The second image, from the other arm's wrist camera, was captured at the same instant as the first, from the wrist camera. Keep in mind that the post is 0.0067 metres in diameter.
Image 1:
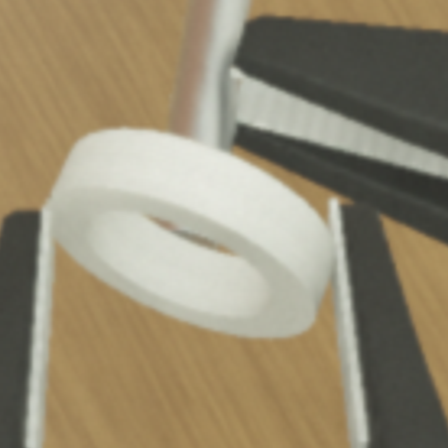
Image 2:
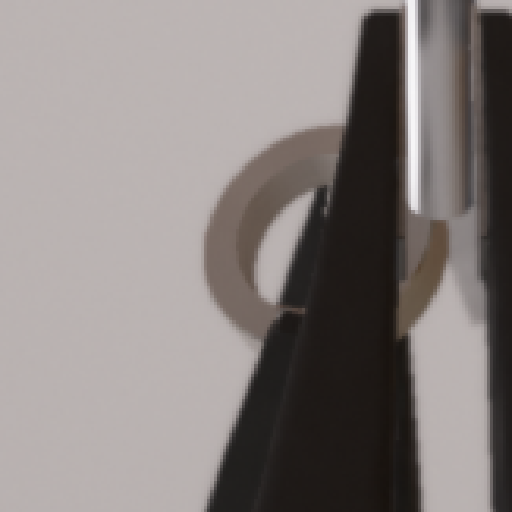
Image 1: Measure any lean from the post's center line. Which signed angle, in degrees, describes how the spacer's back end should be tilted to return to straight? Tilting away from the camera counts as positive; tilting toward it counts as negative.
-14.2°
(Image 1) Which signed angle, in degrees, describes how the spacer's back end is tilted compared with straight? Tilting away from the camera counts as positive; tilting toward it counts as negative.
+14.2°
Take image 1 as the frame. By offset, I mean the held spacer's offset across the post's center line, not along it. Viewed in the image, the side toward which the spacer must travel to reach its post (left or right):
Left
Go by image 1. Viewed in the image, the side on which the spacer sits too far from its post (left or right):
Right
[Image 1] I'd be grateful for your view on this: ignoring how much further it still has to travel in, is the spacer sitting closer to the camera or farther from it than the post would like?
closer
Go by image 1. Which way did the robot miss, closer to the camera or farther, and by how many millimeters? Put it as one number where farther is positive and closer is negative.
-12.2 mm
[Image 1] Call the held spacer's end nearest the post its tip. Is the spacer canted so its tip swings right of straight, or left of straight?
Right
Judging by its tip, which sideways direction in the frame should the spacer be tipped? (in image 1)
Left
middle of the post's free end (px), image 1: (182, 253)
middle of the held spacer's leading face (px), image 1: (202, 207)
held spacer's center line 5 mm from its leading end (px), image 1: (180, 259)
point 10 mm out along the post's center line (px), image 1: (168, 346)
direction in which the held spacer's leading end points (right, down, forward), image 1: [0.37, -0.79, 0.49]
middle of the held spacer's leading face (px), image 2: (316, 228)
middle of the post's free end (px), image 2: (441, 193)
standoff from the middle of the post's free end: 4.1 mm
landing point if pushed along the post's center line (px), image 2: (313, 198)
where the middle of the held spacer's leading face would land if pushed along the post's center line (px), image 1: (207, 169)
